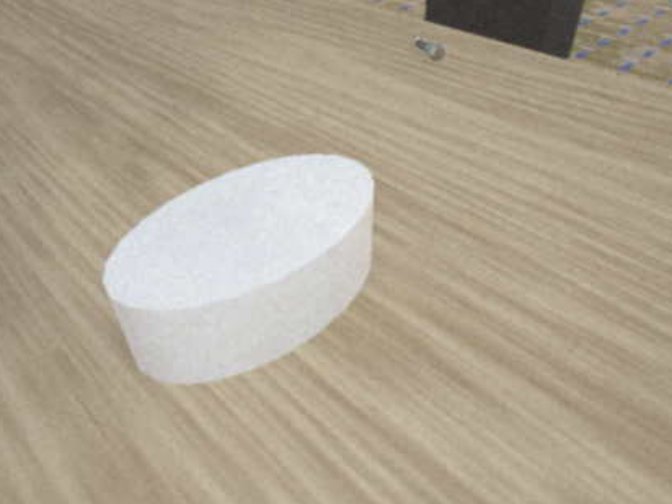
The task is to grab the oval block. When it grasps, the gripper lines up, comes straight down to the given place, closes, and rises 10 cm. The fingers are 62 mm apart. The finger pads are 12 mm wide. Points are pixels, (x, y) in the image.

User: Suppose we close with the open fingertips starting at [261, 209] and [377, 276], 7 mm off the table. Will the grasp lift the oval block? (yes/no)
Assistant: yes
